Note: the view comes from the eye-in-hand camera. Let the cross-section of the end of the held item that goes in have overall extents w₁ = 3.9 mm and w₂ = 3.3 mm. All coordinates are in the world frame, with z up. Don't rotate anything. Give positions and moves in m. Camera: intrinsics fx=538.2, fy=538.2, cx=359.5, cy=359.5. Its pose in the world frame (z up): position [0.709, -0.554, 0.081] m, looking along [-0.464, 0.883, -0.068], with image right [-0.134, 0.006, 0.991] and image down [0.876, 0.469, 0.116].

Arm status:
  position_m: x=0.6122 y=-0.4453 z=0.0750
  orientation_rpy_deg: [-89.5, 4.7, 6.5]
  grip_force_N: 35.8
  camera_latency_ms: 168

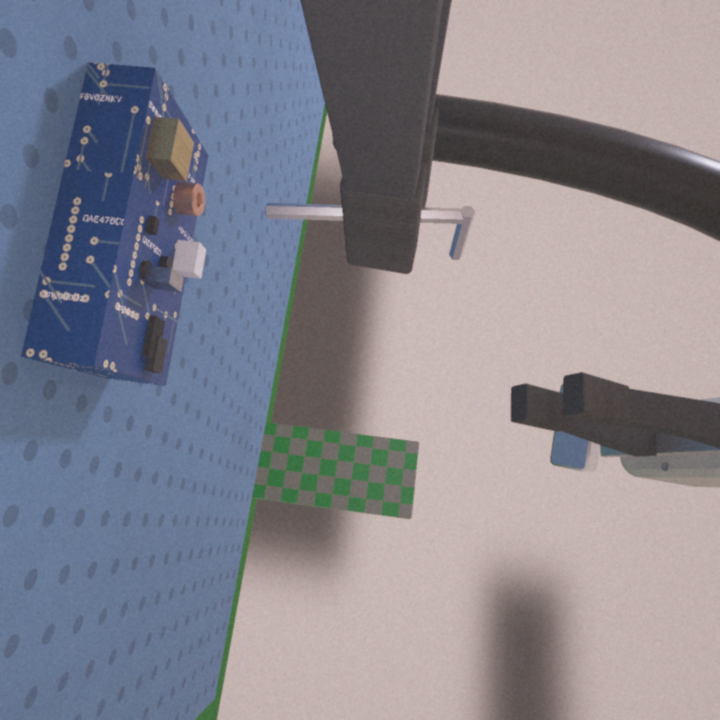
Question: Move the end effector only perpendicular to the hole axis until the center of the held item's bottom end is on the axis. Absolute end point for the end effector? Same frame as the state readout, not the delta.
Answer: x=0.6047 y=-0.4385 z=0.0750

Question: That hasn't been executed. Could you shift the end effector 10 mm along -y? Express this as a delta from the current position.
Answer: x=0.0000 y=-0.0100 z=0.0000
